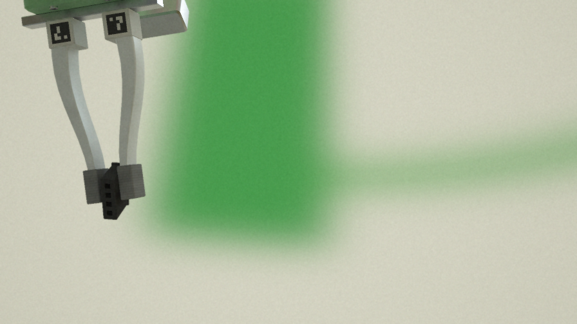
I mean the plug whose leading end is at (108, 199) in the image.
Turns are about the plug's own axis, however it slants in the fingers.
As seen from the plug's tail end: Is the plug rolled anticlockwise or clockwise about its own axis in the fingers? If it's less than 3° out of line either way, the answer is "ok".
anticlockwise
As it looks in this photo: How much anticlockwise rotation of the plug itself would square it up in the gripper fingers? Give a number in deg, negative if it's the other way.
12
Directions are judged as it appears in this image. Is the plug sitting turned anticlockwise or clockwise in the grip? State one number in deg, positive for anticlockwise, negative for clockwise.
-12
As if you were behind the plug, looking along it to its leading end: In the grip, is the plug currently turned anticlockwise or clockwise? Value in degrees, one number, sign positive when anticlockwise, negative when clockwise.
12
